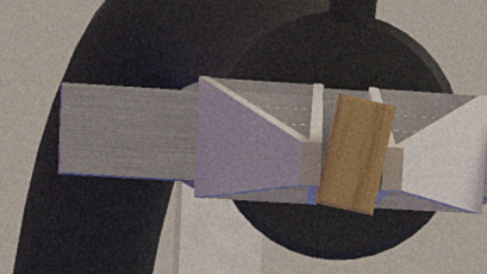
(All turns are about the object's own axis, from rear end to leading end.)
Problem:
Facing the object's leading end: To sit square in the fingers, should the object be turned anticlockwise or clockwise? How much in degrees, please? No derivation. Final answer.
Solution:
Anticlockwise, 9.1 degrees
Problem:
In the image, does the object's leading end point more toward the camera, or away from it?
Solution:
Toward
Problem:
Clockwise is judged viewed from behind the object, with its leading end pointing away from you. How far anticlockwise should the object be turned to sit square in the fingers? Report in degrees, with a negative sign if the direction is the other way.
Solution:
-9.1
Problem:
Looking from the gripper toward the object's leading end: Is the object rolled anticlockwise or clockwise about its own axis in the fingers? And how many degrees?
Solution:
Anticlockwise, 9.1 degrees
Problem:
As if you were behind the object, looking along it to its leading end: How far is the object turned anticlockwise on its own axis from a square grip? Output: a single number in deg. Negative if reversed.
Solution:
9.1
